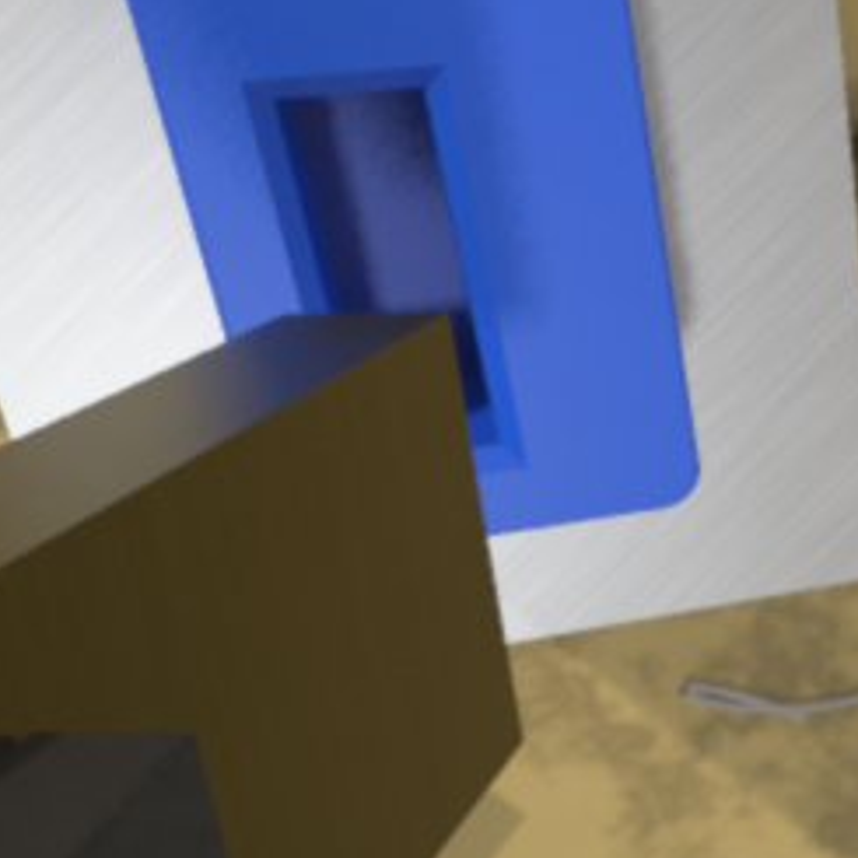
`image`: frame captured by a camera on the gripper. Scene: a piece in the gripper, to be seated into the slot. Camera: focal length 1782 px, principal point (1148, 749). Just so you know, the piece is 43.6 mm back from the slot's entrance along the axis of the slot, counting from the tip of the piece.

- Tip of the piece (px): (412, 537)
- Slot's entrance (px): (395, 289)
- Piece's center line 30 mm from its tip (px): (211, 707)
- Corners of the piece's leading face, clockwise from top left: (286, 312), (450, 311), (525, 740), (378, 741)
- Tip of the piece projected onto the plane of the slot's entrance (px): (388, 349)
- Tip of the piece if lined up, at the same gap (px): (421, 464)
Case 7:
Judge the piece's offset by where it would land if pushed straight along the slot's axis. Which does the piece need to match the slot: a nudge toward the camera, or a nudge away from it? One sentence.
It needs a nudge toward the camera.
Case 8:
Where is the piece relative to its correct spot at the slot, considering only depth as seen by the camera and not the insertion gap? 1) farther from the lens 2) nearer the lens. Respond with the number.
1
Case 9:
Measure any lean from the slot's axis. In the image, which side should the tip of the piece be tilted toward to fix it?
Left
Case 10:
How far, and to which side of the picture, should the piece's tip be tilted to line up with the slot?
23° to the left
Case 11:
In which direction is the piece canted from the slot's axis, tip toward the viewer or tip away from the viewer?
Away
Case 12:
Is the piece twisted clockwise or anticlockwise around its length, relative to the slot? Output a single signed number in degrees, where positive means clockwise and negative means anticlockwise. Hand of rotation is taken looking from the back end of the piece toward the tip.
+1
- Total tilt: 23 degrees
